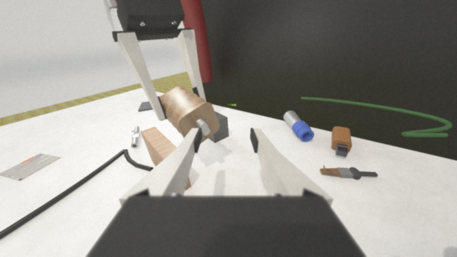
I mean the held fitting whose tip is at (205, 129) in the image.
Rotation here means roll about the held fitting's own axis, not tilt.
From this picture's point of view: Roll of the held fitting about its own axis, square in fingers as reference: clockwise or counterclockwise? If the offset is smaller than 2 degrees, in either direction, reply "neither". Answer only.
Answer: counterclockwise
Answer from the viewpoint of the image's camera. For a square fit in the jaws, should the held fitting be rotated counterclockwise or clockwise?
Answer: clockwise
